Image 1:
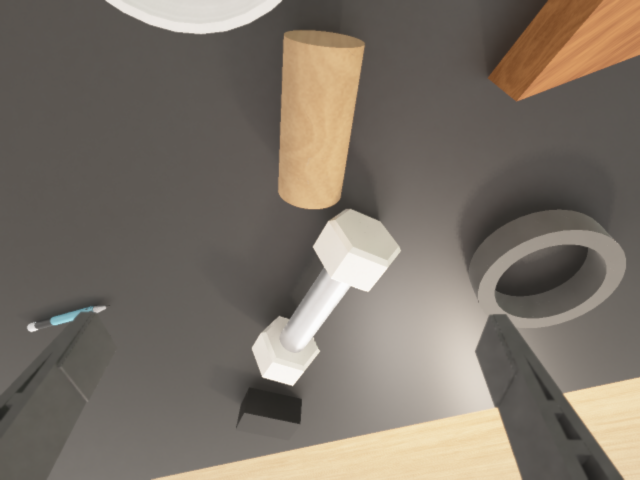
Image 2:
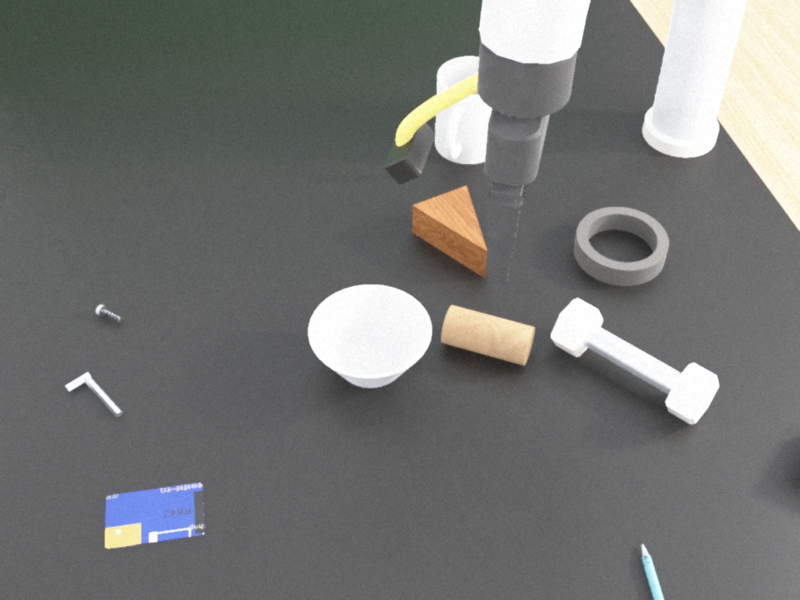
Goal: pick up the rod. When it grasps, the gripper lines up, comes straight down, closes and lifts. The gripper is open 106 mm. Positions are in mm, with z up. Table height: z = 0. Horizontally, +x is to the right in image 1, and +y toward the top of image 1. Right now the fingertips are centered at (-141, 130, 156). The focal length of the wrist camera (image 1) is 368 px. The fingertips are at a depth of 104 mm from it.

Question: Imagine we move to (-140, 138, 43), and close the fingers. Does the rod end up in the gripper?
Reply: No.

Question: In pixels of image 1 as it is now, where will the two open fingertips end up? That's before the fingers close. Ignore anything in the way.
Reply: (209, 145) and (416, 143)
